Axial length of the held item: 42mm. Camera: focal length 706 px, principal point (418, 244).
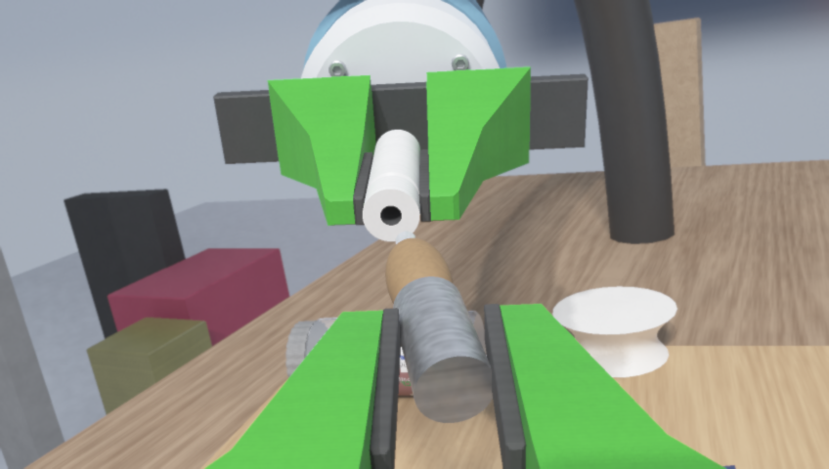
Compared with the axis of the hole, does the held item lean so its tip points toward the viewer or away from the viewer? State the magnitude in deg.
toward, 1°
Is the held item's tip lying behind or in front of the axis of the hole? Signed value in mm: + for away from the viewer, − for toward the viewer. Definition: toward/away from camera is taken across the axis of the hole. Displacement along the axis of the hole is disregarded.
-0.3
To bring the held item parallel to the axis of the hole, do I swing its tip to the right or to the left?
right
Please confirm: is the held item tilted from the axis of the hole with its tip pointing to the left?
yes
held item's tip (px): (405, 240)
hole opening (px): (391, 215)
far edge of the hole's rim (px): (390, 225)
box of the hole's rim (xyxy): [380, 205, 401, 225]
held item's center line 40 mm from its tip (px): (452, 380)
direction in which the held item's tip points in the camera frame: [-0.16, -0.45, 0.88]
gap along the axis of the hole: 11.2 mm
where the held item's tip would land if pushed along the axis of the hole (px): (406, 215)
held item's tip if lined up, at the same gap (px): (388, 240)
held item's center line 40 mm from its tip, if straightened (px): (397, 374)
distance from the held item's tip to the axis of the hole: 3.0 mm
